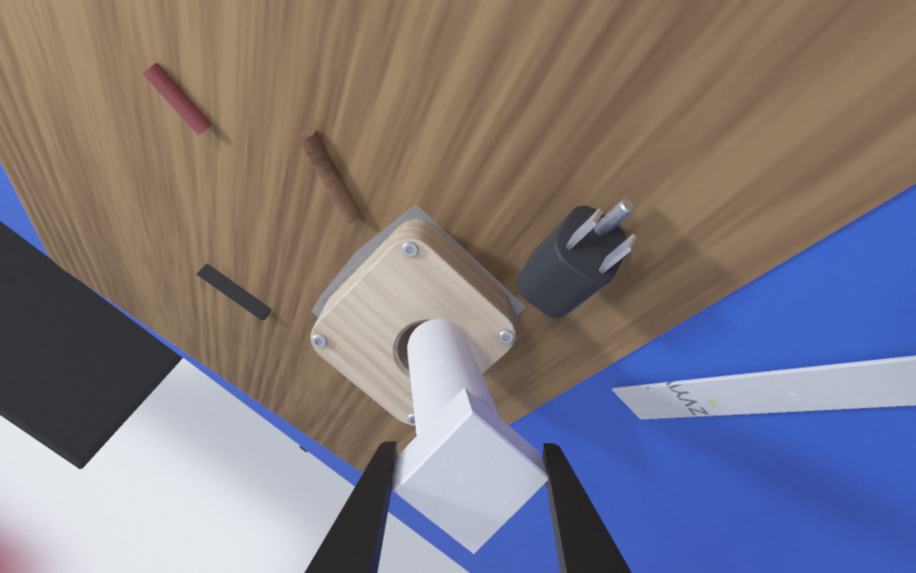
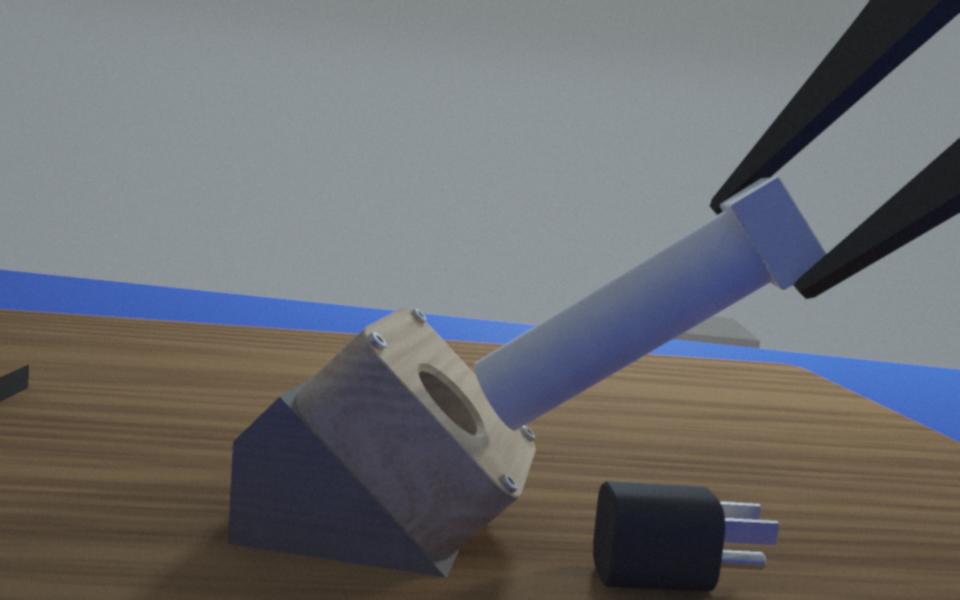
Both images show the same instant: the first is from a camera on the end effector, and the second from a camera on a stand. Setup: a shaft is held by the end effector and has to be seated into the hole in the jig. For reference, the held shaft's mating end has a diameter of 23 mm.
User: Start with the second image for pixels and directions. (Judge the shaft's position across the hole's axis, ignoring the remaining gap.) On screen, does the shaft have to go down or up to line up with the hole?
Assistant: Up
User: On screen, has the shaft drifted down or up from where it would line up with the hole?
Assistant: Down
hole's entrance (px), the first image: (428, 352)
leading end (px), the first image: (438, 348)
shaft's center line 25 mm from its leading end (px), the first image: (444, 372)
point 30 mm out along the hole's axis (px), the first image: (422, 391)
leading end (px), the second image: (496, 396)
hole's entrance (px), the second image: (451, 399)
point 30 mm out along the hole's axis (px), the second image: (526, 331)
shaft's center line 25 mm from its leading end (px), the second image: (569, 352)
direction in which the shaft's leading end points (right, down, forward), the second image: [-0.83, 0.52, 0.20]
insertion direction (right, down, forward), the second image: [-0.72, 0.67, 0.19]
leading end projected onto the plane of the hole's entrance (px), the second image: (471, 418)
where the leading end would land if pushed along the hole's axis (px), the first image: (439, 336)
